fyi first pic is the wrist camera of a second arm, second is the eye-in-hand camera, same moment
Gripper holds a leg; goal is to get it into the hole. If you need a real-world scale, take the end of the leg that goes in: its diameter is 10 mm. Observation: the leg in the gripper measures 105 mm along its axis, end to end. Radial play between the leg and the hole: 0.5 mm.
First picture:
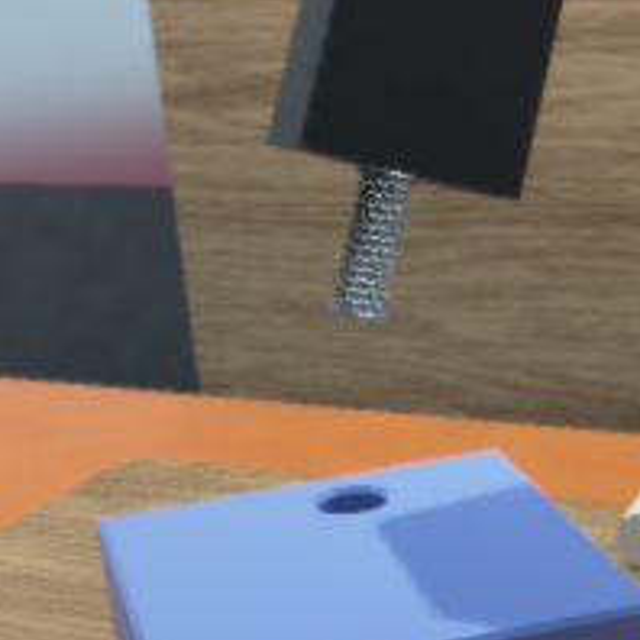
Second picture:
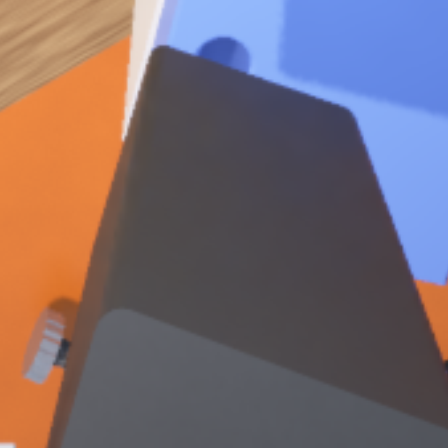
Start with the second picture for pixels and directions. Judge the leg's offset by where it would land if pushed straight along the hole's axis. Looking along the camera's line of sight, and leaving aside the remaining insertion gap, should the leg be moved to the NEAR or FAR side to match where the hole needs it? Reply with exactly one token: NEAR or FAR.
FAR
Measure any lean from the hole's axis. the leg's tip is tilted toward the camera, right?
no
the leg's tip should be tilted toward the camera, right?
yes
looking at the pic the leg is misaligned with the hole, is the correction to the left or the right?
to the right
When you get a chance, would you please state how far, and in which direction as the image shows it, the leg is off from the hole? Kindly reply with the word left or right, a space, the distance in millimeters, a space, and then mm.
left 0.8 mm
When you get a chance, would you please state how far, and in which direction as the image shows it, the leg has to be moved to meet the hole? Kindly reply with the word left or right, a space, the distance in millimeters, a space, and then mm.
right 0.8 mm
